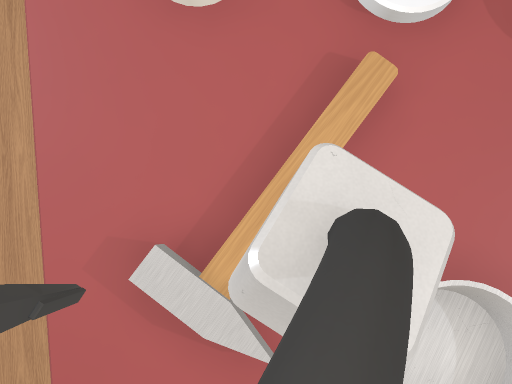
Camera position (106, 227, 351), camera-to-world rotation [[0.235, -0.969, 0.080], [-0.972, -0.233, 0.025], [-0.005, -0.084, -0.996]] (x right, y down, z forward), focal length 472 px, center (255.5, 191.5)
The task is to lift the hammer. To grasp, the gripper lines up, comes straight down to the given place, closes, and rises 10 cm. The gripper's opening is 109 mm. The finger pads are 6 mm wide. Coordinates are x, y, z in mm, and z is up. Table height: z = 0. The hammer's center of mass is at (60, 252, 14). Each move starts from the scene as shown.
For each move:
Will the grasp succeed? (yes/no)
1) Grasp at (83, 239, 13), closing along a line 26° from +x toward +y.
no
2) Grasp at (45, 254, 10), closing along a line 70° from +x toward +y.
no
